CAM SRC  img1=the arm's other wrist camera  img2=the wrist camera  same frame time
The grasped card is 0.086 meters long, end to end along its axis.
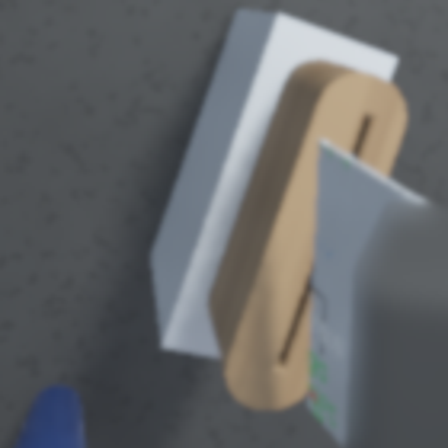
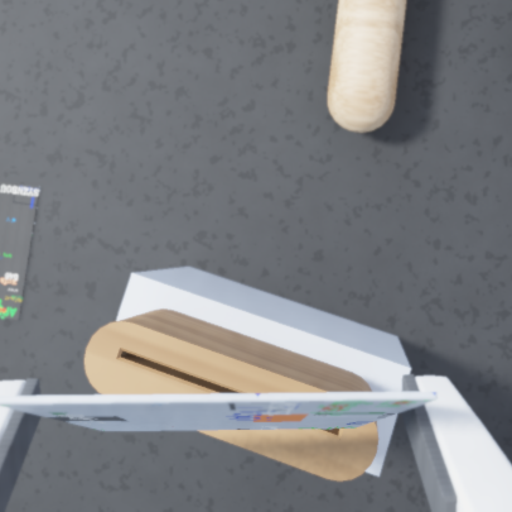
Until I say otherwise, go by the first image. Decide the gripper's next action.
Swing the grasped card's rear end 13.3 deg to the left and 8.3 deg toward the top of the picture, pivoting on its tip. Roll it 19.3 deg clockwise, as seen from its rear end. Shift the grasped card 5.0 mm to the right and 2.4 mm toward the top of the picture. Then guide it straight in.
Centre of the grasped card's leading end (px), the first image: (314, 277)
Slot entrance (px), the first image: (324, 242)
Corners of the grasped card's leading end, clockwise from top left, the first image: (317, 147), (322, 146), (311, 397), (307, 398)
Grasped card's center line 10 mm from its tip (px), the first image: (338, 298)
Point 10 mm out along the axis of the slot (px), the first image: (335, 255)
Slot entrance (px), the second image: (227, 392)
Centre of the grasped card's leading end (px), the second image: (229, 427)
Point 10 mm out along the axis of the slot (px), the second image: (220, 400)
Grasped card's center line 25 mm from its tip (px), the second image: (226, 422)
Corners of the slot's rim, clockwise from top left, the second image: (124, 351), (337, 428), (335, 435), (122, 358)
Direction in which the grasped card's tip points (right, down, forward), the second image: [0.00, 0.37, 0.93]
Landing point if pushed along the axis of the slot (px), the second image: (239, 414)
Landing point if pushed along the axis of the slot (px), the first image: (300, 257)
